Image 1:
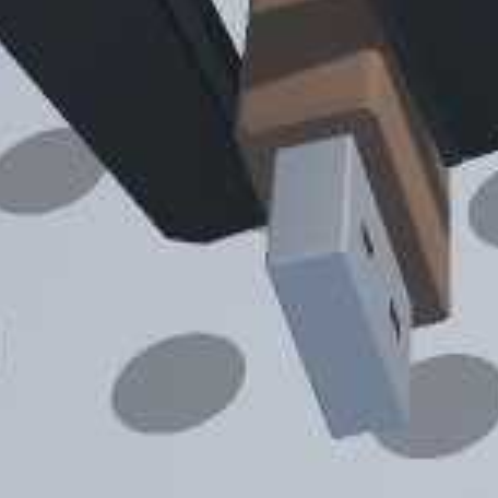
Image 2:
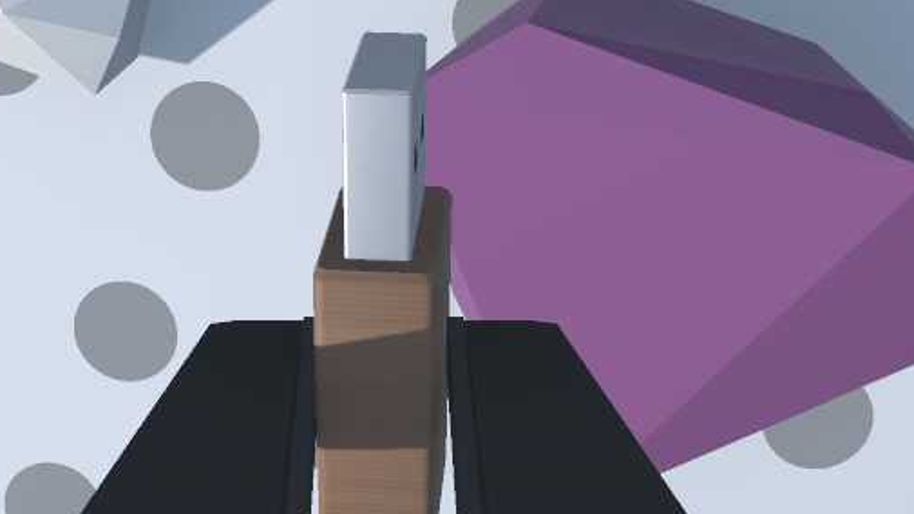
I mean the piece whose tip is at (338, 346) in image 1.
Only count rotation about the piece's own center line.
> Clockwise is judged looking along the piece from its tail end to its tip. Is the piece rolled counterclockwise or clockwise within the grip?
Counterclockwise

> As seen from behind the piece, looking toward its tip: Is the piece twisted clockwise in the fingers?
No

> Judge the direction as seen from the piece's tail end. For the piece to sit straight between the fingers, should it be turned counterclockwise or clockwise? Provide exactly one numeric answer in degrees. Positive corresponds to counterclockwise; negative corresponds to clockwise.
-6
